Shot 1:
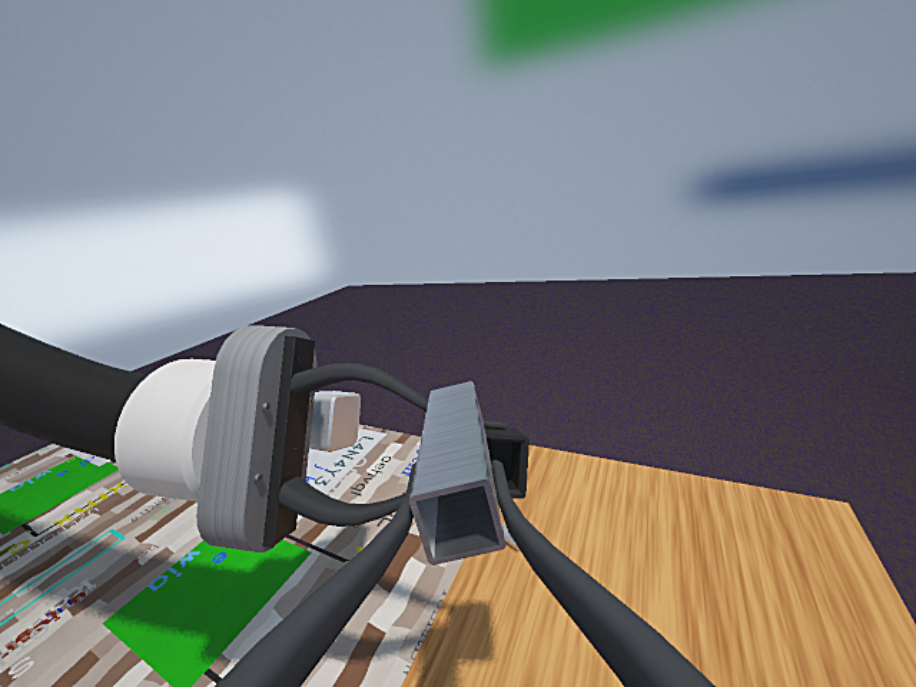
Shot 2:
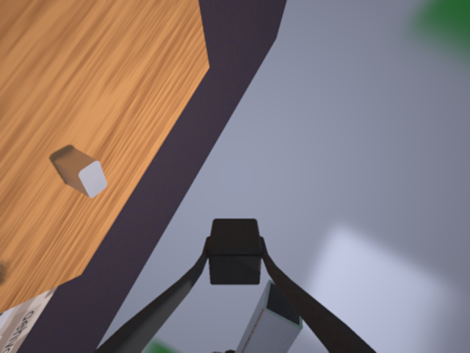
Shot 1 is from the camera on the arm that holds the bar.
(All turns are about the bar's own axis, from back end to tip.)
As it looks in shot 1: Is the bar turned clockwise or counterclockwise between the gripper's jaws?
counterclockwise
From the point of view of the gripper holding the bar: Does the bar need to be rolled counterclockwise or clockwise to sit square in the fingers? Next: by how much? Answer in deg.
clockwise, 13 deg
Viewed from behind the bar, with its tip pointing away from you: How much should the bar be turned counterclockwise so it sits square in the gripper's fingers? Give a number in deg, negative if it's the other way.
-13
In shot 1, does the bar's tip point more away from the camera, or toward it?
away
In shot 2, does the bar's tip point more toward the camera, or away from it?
toward
